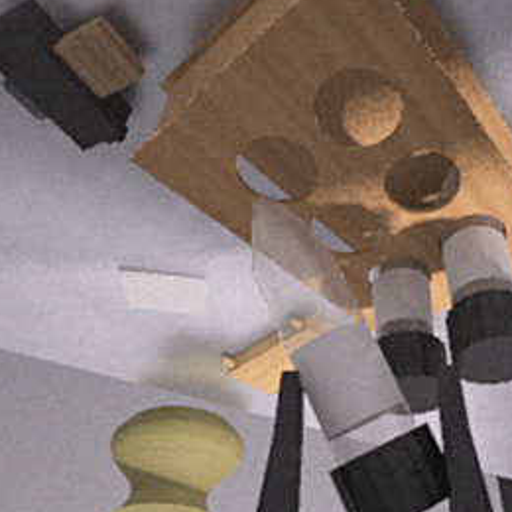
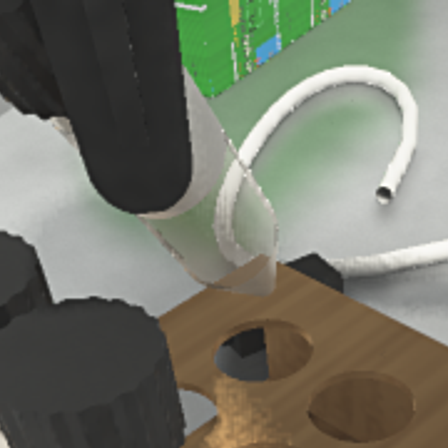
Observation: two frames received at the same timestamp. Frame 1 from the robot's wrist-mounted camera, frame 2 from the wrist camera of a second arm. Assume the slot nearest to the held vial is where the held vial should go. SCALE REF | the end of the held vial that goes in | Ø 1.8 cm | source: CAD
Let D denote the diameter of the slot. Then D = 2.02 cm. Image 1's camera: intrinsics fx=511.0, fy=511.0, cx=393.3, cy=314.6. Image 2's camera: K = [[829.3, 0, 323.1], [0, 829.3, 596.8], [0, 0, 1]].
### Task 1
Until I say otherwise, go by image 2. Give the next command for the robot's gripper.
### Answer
Tilt the held vial's rear end 19° to the right and 26° further from the camera, pivoting on its tip. Move the held vial 2 mm to the left and 2 mm nearer to the camera. Then guide it straight in.
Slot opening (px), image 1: (278, 172)
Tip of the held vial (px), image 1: (262, 199)
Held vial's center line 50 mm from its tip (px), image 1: (354, 395)
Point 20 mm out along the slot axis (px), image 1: (270, 227)
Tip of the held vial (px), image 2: (264, 285)
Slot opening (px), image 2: (263, 349)
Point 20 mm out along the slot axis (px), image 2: (251, 256)
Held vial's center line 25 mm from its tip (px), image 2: (206, 209)
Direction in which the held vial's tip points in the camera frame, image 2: [0.30, 0.13, 0.94]
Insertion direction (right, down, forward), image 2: [0.04, 0.60, 0.80]
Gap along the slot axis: 13 mm
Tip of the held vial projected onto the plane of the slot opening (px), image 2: (270, 341)
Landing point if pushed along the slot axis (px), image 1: (267, 166)
